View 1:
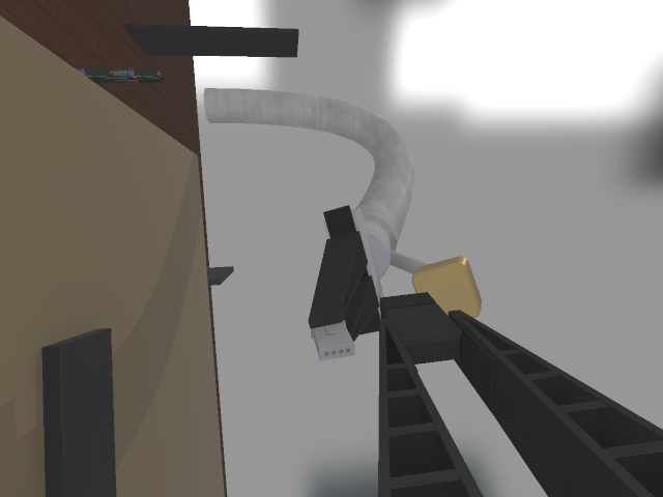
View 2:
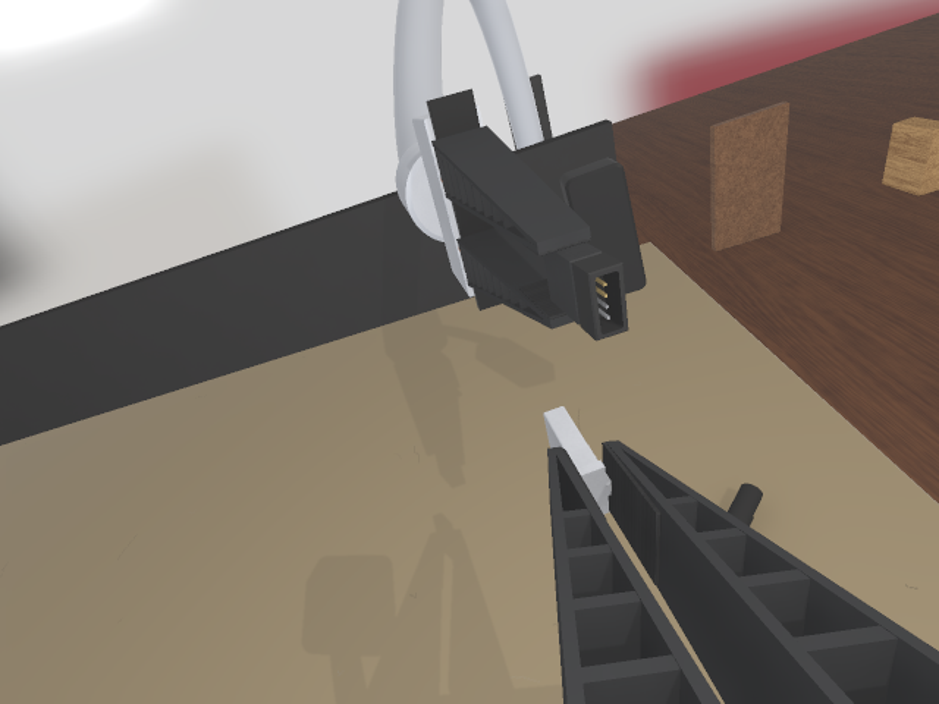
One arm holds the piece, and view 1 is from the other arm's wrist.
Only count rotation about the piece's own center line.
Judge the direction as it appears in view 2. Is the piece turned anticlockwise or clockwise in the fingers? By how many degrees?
Anticlockwise, 11°
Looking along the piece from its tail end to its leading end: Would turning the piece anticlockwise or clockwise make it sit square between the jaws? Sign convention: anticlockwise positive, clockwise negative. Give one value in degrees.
-11
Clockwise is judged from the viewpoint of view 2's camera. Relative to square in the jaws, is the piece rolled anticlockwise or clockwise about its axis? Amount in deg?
Anticlockwise, 11°
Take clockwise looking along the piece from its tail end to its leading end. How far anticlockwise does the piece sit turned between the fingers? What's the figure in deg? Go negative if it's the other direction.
11
